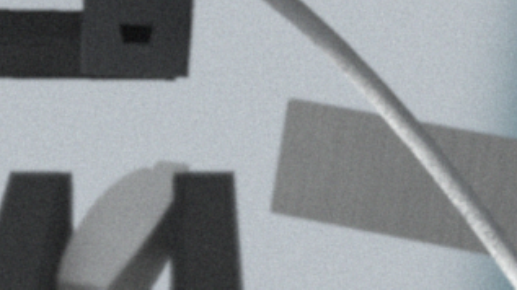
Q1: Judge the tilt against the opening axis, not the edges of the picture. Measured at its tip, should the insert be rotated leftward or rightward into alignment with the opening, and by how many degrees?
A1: Leftward, 14°
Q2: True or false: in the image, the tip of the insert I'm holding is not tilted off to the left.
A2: True
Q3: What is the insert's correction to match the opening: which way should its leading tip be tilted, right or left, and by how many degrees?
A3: Left, 14 degrees
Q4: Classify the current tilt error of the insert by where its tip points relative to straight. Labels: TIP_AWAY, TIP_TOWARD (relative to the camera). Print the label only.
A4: TIP_AWAY
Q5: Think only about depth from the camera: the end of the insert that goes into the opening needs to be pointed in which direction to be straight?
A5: Toward the camera
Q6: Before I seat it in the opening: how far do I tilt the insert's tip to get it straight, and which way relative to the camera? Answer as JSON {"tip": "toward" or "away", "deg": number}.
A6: {"tip": "toward", "deg": 5}
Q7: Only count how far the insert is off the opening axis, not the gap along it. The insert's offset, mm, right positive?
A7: 7 mm
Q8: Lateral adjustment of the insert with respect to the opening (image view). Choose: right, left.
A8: Left
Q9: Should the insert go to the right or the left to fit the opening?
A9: It should go to the left.
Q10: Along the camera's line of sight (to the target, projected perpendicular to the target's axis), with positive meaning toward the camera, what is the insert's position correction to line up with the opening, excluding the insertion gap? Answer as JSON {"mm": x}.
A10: {"mm": 12}
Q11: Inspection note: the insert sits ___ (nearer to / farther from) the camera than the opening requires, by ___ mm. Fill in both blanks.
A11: Farther from, 12 mm
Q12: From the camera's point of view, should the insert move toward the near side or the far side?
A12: Toward the near side.
